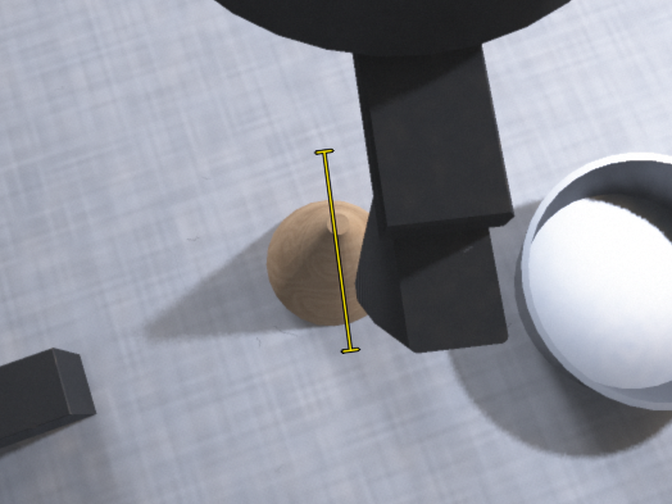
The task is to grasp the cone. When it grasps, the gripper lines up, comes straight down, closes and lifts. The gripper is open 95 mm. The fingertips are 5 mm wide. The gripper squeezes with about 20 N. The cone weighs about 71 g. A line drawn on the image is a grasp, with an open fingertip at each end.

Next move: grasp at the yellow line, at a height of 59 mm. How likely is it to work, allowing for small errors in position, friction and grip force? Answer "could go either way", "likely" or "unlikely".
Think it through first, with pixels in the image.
Open fingertips: (324, 151) and (350, 350)
Way in: clear.
The fingers overlap it by 21 mm from their tips.
Width at the pads: 25 mm
Once gripped, the pads press on it about 20° from head-on.
Weight: about 71 g
Center of mass: (332, 252), 0 mm horizontally from the middle of where it's gripped
The pads can hold that.
Answer: likely
